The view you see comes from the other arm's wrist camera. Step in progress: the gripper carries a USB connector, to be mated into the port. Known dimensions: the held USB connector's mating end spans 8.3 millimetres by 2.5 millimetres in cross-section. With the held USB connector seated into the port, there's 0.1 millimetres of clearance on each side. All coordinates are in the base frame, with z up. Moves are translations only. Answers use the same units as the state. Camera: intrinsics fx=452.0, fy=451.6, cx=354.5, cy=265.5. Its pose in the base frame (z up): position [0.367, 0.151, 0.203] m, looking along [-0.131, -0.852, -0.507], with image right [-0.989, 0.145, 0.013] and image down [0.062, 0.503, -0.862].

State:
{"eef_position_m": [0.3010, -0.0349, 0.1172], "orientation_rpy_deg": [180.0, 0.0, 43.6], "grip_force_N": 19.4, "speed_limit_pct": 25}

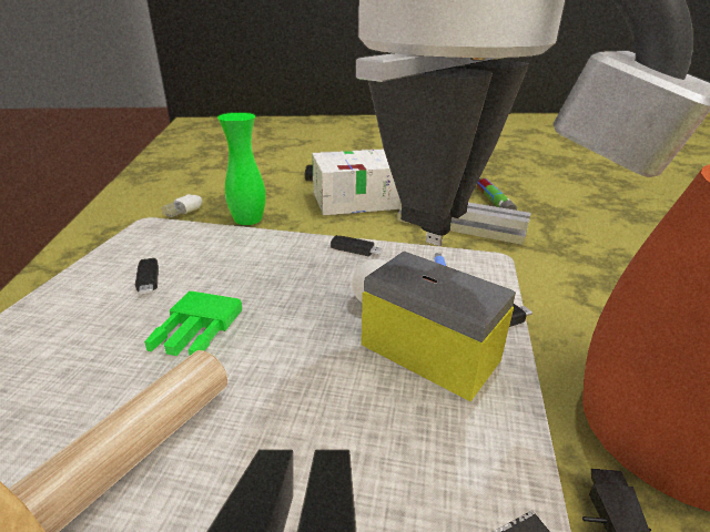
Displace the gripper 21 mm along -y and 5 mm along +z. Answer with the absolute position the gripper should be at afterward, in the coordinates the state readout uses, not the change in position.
[0.3010, -0.0559, 0.1222]
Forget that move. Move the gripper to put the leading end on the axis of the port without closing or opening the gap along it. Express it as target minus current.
[0.0000, 0.0000, 0.0000]
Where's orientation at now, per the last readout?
[180.0, 0.0, 43.6]
